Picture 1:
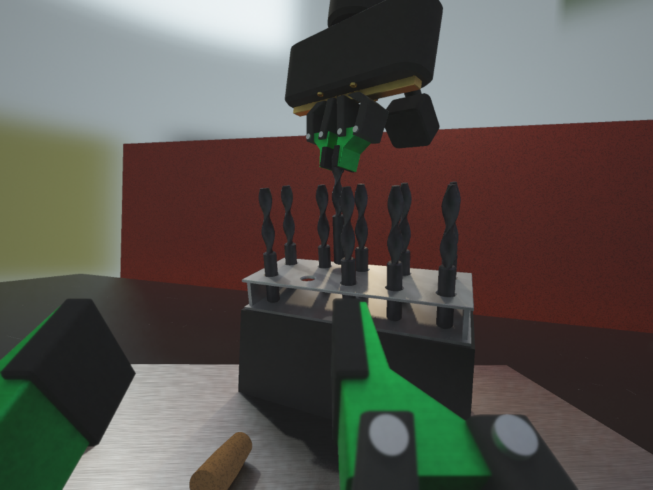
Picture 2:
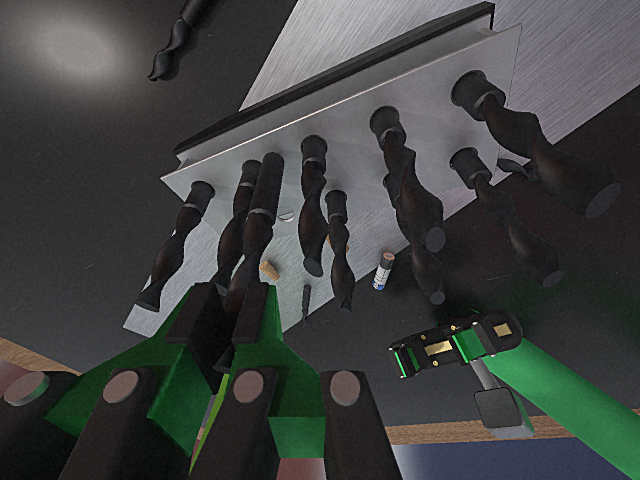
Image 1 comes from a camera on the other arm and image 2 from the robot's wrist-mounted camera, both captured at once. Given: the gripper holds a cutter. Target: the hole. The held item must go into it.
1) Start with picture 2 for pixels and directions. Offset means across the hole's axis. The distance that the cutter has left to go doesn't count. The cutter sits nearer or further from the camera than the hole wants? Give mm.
Nearer, 36.8 mm.

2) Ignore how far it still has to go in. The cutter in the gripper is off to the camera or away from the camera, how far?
To the camera, 36.8 mm.

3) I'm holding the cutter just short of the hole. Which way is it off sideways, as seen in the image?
Left.

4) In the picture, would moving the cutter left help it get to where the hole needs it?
No

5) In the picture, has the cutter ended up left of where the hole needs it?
Yes
